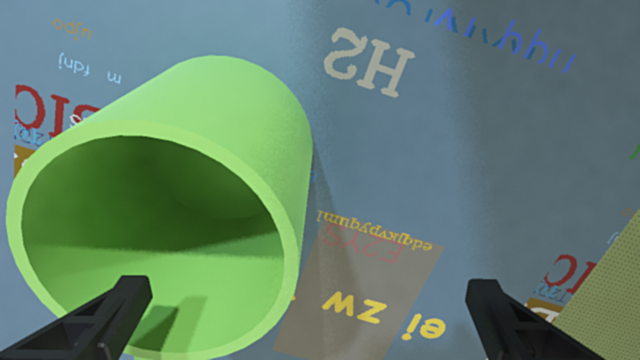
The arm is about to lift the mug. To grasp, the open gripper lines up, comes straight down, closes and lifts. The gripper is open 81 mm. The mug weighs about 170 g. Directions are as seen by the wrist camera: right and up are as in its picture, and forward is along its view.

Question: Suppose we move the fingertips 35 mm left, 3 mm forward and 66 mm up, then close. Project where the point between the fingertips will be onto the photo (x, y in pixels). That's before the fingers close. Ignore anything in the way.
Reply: [173, 36]

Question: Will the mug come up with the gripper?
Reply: No.
